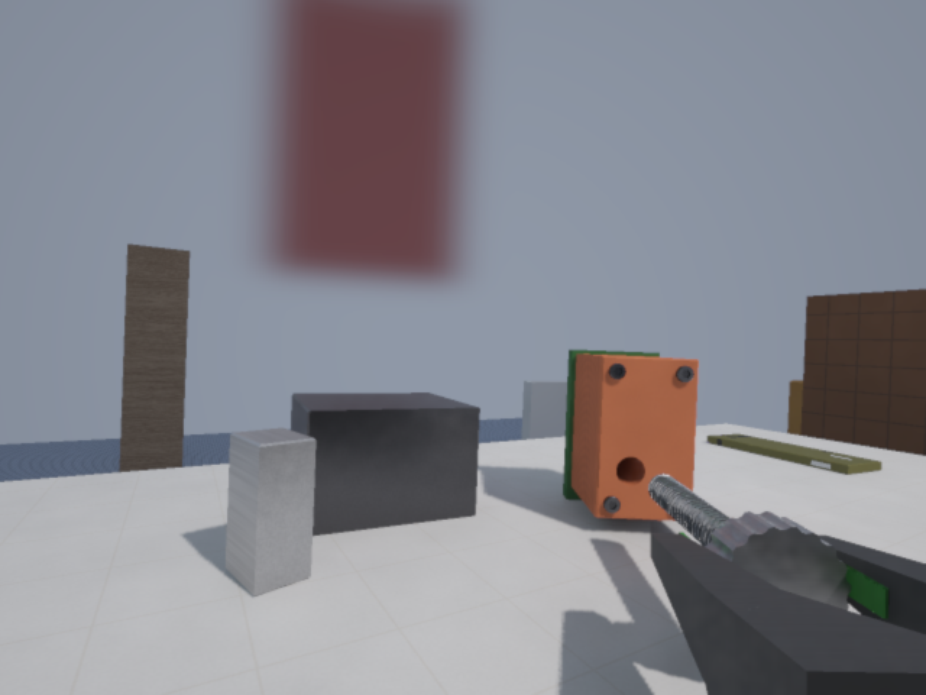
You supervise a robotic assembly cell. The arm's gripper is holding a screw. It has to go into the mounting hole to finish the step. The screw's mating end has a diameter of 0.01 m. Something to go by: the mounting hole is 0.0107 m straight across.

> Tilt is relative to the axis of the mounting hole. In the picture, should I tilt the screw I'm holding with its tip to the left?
Yes
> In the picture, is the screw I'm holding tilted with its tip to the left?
No
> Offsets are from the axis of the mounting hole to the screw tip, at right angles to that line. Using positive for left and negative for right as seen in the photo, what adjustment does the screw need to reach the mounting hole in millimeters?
+3 mm
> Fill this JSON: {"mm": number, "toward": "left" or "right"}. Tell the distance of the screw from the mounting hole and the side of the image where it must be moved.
{"mm": 3, "toward": "left"}
